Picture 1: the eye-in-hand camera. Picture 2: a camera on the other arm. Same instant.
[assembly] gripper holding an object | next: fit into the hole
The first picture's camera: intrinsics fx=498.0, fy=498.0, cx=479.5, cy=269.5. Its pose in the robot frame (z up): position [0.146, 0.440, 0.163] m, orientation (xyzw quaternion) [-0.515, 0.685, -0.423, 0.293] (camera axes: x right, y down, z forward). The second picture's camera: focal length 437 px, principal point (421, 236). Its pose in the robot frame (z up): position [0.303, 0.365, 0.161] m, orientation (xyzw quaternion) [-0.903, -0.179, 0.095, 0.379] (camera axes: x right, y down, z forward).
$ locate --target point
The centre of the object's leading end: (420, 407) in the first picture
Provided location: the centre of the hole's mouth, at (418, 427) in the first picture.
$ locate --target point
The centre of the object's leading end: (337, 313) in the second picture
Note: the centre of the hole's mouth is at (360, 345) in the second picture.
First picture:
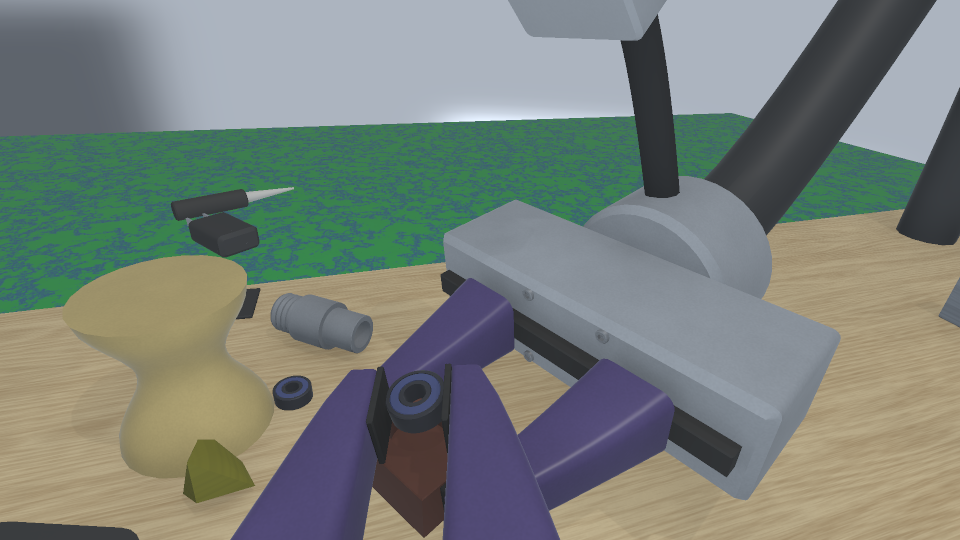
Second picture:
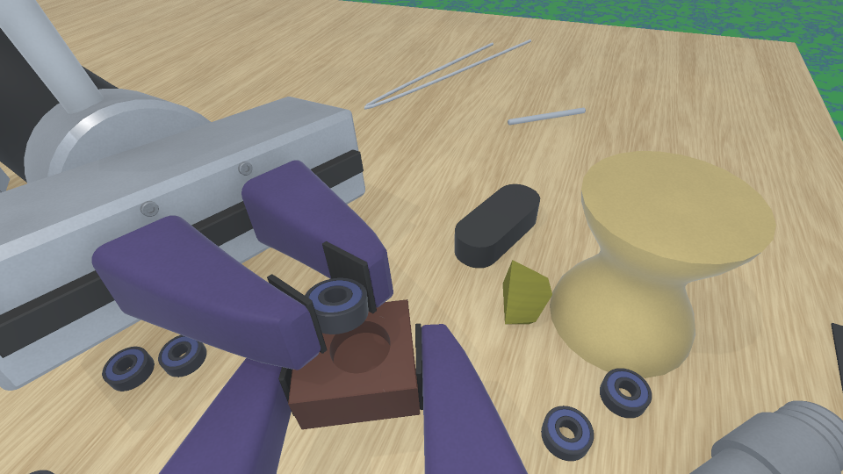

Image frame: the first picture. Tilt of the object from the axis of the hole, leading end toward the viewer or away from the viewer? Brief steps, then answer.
Leading end at (420, 407)
10 mm back along its center line: (411, 383)
If it were straight, that would be at (419, 379)
The difference has a component of 2.4 px toward the viewer
At about 2.52 px/mm, that's 2.4 / 2.52 = 1.0 mm
Its rear end leans asin(1.0 / 10) = 6° that way, so its leading end points away from the viewer
=> Away

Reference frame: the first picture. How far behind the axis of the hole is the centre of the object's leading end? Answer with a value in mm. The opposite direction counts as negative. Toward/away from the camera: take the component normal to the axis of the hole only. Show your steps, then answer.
The first picture: leading end at (420, 407), hole at (418, 427)
The second picture: leading end at (337, 313), hole at (360, 345)
Let g be the gap along the axis, d the offset away from the first picture's camera, and s the offset to the right in the first picture
s ≈ 0.8 mm
In the first picture it looks 5.4 mm out along the axis: 0.69 g + 0.72 d = 5.4
In the second picture it looks 10.1 mm out along the axis: 0.57 g - 0.63 d - 0.53 s = 10.1
Solving: g = 13.0 mm, d = -5.0 mm
=> -5.0

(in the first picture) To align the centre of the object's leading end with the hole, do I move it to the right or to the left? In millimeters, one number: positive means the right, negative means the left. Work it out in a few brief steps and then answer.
Leading end at (420, 407), hole at (418, 427)
Gap along the axis ≈ 13.0 mm
Pushed straight in, it lands at (422, 440)
Its miss has a component of 2.7 px to the right
Scale that way ≈ 3.41 px/mm
Offset = 2.7 / 3.41 = 0.8 mm
=> -0.8
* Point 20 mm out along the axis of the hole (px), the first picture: (416, 376)
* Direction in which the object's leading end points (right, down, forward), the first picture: [0.18, 0.80, 0.58]
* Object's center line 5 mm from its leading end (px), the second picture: (335, 298)
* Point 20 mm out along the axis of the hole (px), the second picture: (349, 302)
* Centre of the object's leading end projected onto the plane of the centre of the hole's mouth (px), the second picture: (345, 340)
